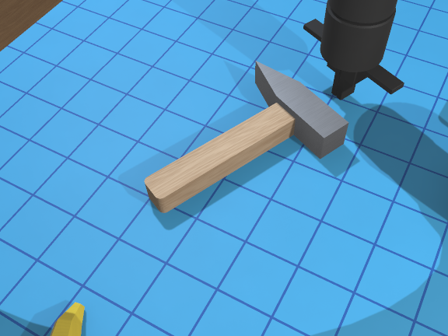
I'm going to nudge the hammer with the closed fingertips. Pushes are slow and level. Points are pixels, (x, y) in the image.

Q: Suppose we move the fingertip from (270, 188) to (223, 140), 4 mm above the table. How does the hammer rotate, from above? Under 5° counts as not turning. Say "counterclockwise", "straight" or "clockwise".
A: clockwise
